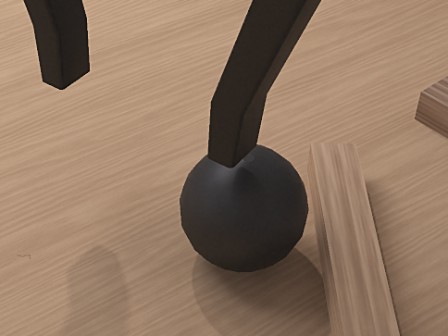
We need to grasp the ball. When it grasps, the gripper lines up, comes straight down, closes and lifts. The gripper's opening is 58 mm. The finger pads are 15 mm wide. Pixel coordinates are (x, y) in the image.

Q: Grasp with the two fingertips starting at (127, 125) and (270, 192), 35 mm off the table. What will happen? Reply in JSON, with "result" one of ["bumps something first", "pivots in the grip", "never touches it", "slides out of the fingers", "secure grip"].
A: {"result": "bumps something first"}
